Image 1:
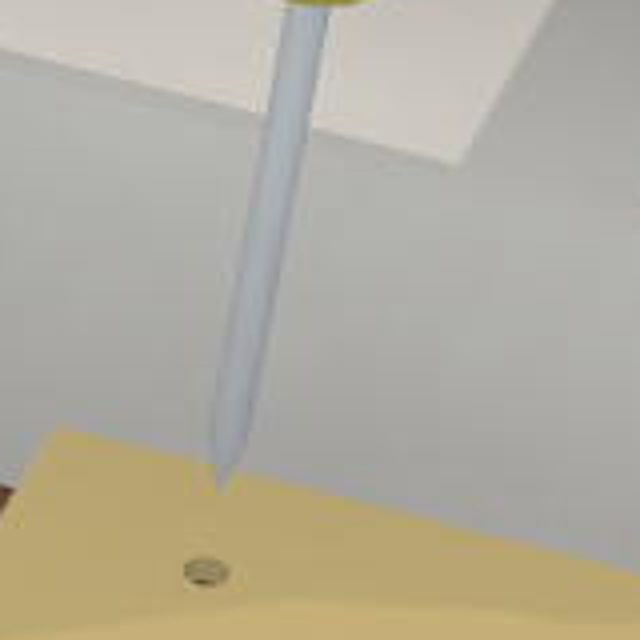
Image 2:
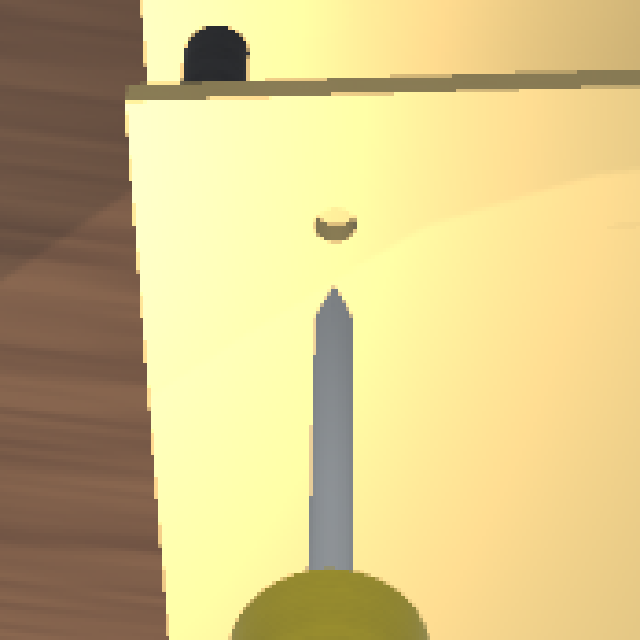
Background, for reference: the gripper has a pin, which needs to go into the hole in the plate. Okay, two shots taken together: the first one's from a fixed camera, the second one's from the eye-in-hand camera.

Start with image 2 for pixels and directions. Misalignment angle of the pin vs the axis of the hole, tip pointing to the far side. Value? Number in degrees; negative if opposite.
8
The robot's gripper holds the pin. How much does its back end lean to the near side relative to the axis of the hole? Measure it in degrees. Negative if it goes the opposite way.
8
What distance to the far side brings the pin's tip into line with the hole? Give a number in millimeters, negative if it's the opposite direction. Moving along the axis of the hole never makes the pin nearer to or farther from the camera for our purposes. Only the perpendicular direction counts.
0.0
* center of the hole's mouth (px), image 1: [206, 571]
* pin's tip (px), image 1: [218, 488]
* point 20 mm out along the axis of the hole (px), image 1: [241, 326]
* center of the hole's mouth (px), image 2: [335, 225]
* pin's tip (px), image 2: [334, 289]
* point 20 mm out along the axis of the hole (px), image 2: [331, 418]
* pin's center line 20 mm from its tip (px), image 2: [331, 463]
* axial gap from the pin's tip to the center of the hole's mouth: 7.0 mm
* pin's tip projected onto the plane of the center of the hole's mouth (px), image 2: [335, 225]
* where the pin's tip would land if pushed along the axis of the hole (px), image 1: [206, 571]
